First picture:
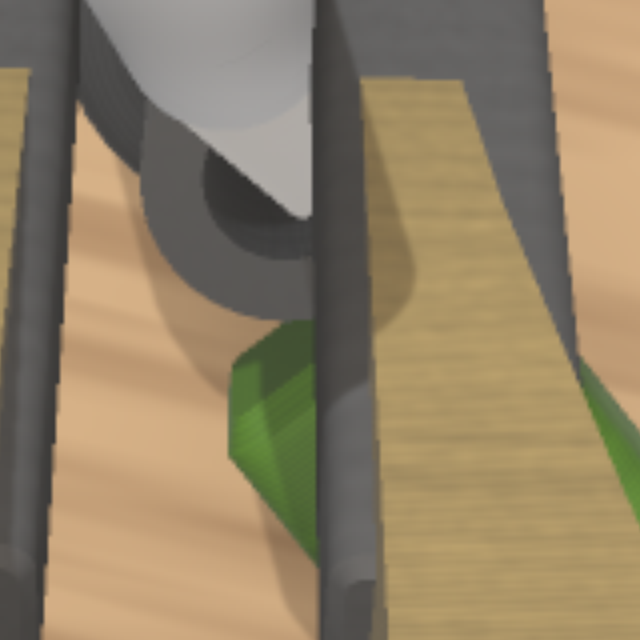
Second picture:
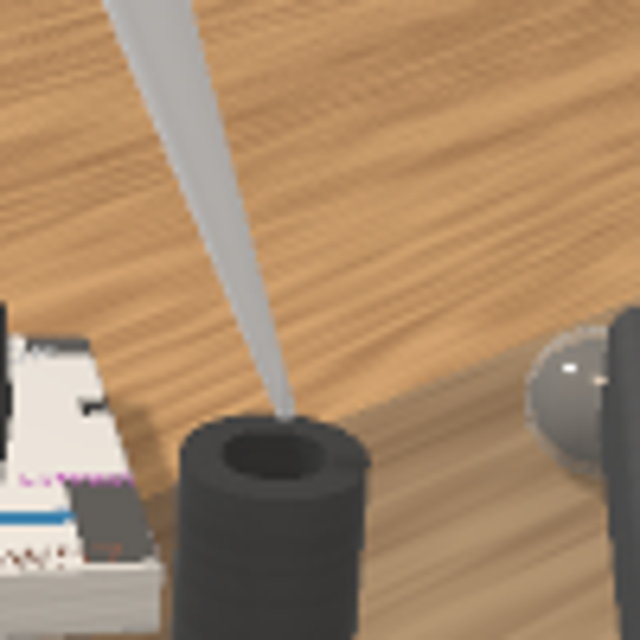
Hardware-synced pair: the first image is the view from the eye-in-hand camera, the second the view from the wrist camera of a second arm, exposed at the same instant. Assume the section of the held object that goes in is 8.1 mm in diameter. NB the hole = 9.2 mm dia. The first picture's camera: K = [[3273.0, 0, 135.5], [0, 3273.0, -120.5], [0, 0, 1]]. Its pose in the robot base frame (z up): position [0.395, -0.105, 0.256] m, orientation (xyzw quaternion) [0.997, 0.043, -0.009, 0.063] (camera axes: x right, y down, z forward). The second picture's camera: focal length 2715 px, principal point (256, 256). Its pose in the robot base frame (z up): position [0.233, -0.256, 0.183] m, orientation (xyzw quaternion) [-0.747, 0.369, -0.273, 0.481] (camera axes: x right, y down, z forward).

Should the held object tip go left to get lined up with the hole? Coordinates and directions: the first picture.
yes
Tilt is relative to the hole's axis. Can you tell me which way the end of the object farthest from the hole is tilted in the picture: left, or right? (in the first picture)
Left
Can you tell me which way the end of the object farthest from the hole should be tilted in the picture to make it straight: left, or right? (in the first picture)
Right
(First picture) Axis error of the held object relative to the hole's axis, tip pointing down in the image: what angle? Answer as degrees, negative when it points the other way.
21
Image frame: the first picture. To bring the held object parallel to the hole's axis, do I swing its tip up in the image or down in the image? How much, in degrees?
21° up
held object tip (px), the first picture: (302, 202)
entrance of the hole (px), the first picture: (285, 179)
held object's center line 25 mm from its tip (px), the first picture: (269, 124)
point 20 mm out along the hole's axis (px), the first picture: (294, 266)
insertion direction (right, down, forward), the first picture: [0.02, -0.12, 0.99]
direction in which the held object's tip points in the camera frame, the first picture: [0.11, 0.24, 0.96]
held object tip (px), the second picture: (287, 415)
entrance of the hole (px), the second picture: (274, 455)
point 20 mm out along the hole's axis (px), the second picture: (288, 235)
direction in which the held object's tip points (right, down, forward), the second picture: [0.31, 0.91, 0.27]
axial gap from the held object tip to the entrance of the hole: 3.5 mm
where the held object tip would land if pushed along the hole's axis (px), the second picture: (284, 453)
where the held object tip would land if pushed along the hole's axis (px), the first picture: (300, 188)
